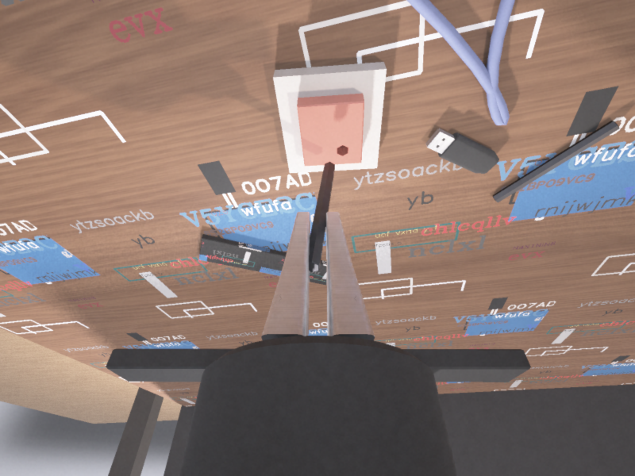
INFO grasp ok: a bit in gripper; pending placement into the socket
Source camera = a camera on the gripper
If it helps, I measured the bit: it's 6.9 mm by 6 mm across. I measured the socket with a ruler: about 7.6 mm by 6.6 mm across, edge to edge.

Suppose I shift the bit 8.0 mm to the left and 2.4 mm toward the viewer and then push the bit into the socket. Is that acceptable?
Not yet. That move goes the wrong way. Swing the bit's tail end 6.3 degrees to the right and 6.1 degrees away from the viewer, pivoting on its tip. Twist it 4.0 degrees anticlockwise, as seen from its tail end. Move the bit 8.0 mm to the right and 2.4 mm toward the viewer. Then push it straight in.
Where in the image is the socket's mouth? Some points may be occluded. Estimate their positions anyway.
[342, 150]
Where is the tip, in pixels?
[329, 166]
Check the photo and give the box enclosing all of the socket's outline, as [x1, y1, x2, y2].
[337, 145, 348, 155]
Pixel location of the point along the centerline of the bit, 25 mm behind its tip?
[325, 191]
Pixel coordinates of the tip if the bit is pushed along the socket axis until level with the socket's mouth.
[329, 155]
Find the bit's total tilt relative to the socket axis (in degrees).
8.8 degrees
